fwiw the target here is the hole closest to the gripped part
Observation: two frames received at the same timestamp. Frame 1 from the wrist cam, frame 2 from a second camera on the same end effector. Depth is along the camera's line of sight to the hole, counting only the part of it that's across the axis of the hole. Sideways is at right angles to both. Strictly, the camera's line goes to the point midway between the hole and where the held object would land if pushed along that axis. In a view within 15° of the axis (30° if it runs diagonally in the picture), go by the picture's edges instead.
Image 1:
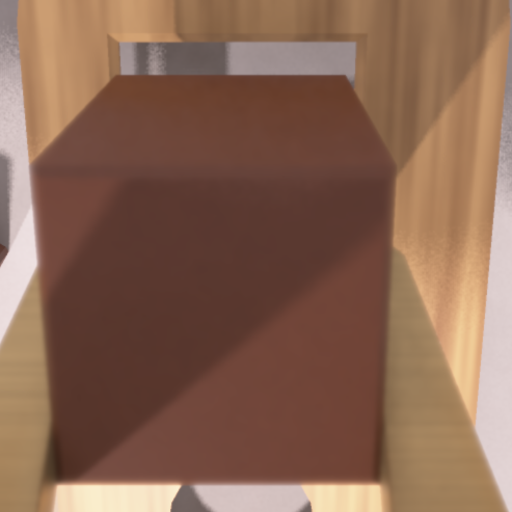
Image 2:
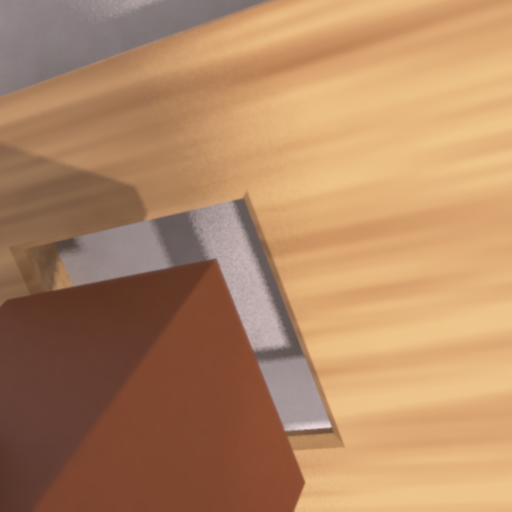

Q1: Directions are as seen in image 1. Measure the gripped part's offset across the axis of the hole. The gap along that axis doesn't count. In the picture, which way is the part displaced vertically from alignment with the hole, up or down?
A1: Down

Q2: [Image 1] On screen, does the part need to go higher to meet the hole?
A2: Yes

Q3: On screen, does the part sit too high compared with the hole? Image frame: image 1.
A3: No

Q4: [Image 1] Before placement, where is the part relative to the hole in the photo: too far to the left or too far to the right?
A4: It's too far to the left.
